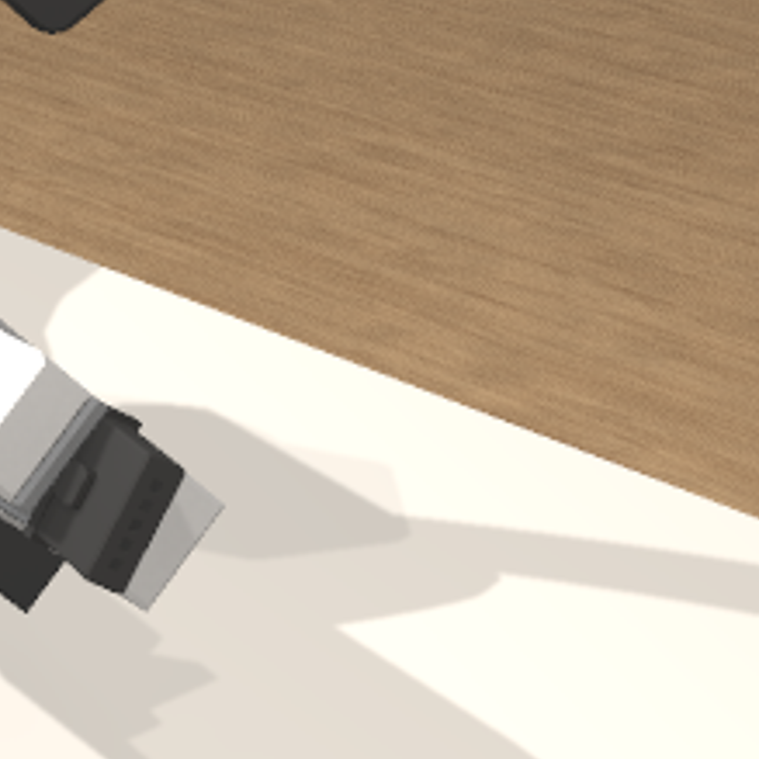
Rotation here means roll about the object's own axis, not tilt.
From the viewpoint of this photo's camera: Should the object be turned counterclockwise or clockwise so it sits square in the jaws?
Clockwise
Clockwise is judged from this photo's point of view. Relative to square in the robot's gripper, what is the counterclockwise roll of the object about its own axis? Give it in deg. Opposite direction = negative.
13.2
